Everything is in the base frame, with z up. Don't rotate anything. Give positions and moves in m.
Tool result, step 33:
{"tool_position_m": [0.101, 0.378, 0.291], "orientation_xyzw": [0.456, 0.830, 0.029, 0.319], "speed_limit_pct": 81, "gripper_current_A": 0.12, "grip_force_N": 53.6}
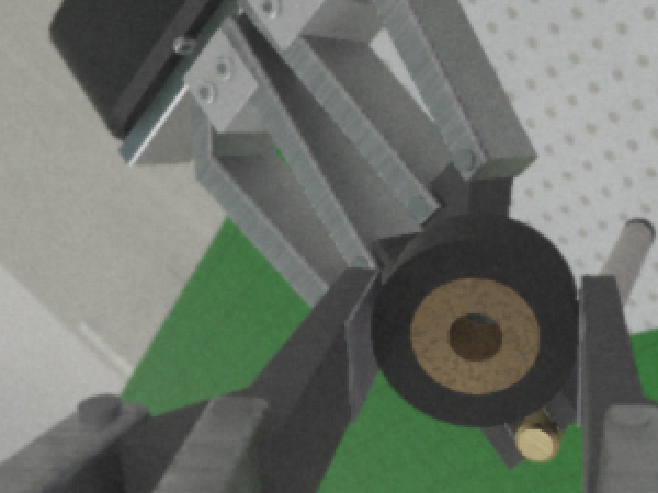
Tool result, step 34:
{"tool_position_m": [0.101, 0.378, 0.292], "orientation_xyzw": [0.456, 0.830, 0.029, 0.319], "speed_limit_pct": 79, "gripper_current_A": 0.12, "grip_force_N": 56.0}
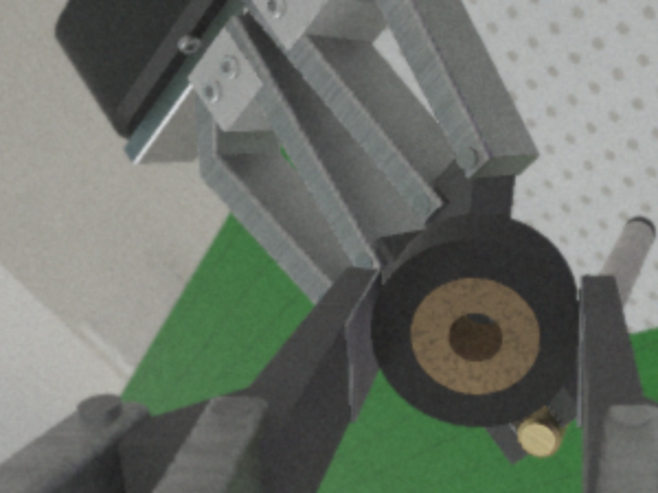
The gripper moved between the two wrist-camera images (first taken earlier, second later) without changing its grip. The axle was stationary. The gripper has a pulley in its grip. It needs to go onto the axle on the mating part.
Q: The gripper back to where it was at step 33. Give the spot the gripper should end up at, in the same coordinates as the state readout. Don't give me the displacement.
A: [0.101, 0.378, 0.291]
